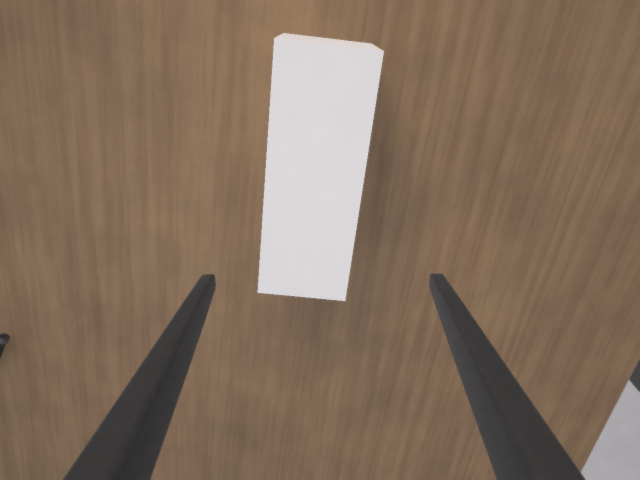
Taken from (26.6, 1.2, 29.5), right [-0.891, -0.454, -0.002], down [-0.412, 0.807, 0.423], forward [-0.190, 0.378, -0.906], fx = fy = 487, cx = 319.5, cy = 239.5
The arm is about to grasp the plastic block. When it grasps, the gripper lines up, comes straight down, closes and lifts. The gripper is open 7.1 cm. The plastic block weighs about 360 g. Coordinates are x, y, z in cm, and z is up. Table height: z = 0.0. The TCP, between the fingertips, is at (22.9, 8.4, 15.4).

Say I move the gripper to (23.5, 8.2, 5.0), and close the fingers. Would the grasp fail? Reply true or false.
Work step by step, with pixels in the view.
Open fingertips: (246, 174) and (382, 173)
Their height above the table: 5.0 cm
Way in: clear.
The fingers overlap it by 1.0 cm from their tips.
Width at the pads: 5.0 cm
Once gripped, the pads press on it about 5° from head-on.
Weight: about 360 g
Center of mass: (314, 167), 0.3 cm horizontally from the middle of where it's gripped
The pads can hold that.
Answer: false

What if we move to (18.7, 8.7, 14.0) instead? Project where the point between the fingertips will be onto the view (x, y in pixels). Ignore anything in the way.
(418, 313)

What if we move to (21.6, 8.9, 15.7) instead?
(351, 310)

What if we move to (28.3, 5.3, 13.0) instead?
(221, 108)

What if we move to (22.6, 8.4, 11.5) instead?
(329, 235)
